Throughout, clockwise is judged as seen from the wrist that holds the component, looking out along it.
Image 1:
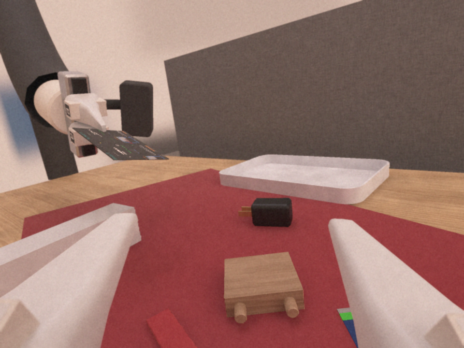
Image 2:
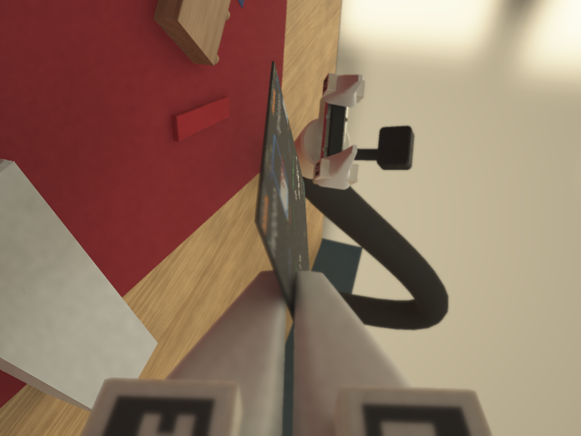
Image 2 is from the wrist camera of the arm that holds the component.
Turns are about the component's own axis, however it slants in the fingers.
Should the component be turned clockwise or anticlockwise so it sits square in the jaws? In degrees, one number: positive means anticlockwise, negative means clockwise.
-13.5
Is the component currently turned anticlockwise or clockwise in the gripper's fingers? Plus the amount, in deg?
anticlockwise, 13.5 degrees
